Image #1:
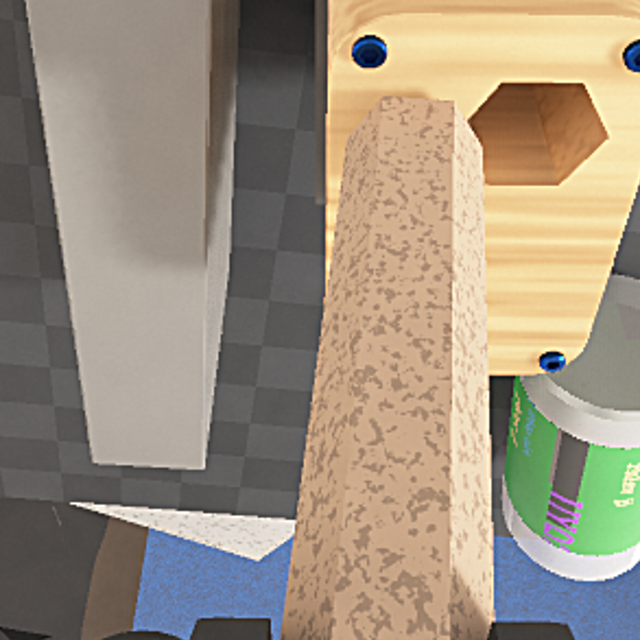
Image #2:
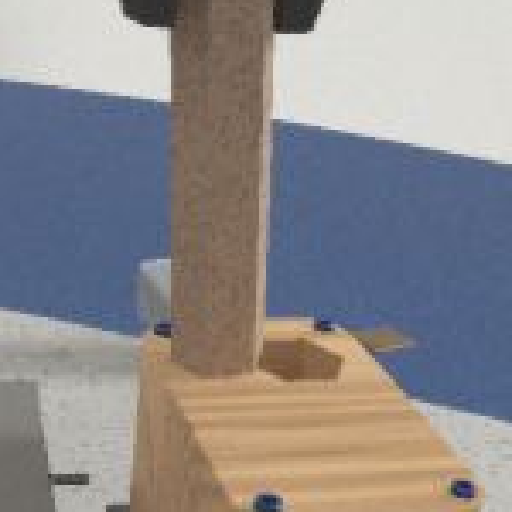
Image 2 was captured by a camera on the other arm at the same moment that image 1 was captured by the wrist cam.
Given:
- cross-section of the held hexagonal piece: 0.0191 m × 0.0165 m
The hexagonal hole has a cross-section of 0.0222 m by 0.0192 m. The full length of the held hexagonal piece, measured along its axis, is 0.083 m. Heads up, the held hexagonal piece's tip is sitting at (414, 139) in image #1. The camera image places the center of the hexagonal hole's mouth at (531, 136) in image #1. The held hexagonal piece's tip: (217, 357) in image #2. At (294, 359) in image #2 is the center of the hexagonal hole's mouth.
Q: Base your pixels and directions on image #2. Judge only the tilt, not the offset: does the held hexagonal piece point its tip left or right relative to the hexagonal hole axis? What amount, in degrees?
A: right, 4°
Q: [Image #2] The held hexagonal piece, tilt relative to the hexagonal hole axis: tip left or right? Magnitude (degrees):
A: right, 4°
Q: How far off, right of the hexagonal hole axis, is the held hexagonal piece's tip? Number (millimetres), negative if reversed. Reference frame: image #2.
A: -15.5
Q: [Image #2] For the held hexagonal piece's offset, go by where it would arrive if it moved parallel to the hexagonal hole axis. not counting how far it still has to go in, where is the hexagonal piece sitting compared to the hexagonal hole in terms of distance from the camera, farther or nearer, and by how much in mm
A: nearer, 6.1 mm
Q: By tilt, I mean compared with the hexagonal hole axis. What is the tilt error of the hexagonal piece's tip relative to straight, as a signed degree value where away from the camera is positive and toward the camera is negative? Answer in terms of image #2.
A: +5°
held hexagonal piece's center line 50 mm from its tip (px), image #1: (396, 476)
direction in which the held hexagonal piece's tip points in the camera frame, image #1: [0.11, -0.69, 0.71]
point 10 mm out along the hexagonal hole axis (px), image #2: (301, 314)
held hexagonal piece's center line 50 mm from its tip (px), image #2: (221, 116)
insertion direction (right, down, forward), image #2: [-0.06, 0.86, 0.50]
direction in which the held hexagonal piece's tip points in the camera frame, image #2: [0.02, 0.82, 0.57]
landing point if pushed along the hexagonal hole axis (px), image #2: (216, 362)
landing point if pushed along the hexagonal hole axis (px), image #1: (414, 135)
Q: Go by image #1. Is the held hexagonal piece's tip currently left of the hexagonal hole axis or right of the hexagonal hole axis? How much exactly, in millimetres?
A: left, 16.2 mm
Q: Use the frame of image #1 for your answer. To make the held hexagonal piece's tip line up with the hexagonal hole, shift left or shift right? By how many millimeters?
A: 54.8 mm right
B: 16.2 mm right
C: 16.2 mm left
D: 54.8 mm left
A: B
